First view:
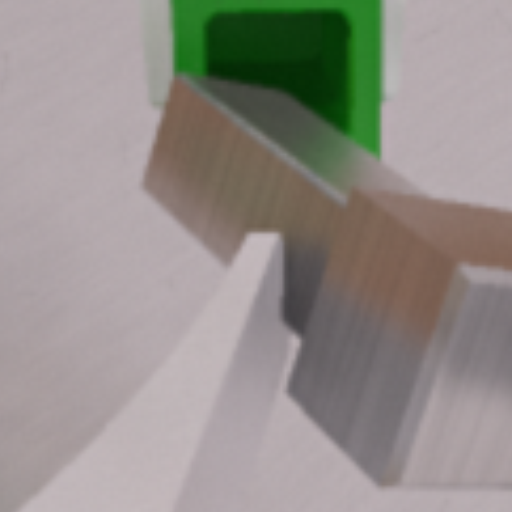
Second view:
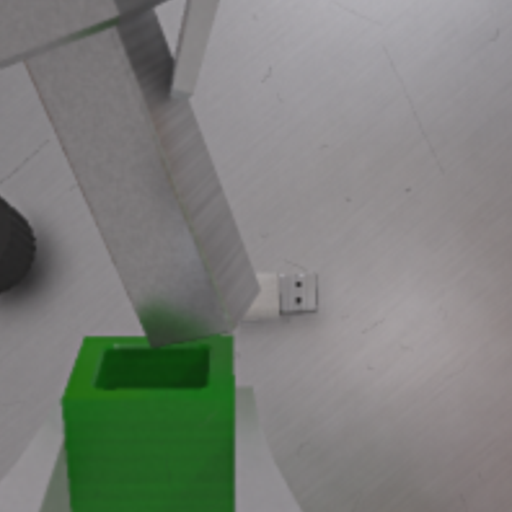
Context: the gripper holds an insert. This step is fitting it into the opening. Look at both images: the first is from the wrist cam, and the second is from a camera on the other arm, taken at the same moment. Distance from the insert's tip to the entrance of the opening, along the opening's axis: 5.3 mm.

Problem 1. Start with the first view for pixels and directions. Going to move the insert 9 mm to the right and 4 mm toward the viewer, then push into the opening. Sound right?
Not yet. Tilt the insert's rear end 20 degrees to the left and 3 degrees toward the viewer, pivoting on its tip. Twist it 19 degrees anticlockwise, as seen from its rear end. Then make that move, and slide it straight in.
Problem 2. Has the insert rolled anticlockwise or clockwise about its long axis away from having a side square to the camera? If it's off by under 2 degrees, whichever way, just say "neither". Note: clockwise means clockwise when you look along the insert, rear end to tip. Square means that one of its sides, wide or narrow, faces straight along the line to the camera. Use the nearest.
Anticlockwise
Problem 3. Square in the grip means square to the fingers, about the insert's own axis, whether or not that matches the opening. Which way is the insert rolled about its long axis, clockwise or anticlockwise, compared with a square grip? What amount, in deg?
24 degrees clockwise
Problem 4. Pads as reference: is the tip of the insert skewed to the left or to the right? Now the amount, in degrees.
35 degrees left
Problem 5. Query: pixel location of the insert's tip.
(214, 140)
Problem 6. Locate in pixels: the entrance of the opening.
(280, 80)
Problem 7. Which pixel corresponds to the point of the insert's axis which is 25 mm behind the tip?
(316, 223)
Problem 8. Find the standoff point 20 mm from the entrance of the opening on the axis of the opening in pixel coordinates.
(298, 145)
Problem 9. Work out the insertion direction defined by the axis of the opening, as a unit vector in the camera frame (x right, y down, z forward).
[-0.28, -0.40, 0.87]
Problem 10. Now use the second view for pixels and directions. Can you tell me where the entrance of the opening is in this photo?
(154, 365)
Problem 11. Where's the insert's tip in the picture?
(207, 319)
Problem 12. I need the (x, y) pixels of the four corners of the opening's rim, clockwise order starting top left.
(105, 344), (209, 344), (208, 387), (92, 388)
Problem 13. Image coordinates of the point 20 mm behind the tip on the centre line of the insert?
(156, 195)
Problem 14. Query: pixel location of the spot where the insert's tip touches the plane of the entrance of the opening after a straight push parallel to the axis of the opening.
(208, 351)
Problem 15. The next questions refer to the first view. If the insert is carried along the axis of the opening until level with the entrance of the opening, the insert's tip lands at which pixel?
(211, 123)
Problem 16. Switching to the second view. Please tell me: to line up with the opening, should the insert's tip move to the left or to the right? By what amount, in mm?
8 mm left
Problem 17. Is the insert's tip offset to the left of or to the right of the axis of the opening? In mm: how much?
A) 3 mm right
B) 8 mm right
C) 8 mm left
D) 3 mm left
B
